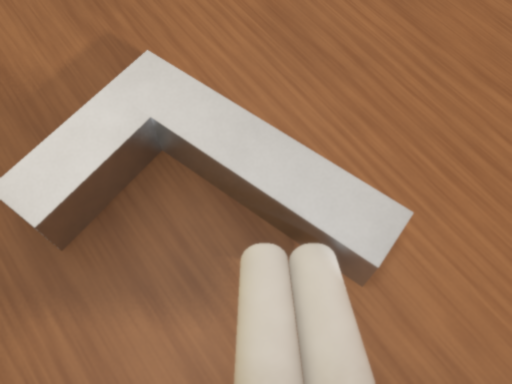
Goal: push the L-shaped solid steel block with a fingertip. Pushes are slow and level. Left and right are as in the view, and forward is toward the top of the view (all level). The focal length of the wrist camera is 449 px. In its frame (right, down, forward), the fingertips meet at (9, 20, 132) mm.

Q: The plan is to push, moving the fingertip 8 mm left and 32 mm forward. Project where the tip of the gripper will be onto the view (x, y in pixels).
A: (260, 167)

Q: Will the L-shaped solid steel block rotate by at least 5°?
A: Yes

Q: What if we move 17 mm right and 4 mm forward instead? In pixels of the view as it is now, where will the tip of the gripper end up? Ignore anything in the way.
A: (343, 248)
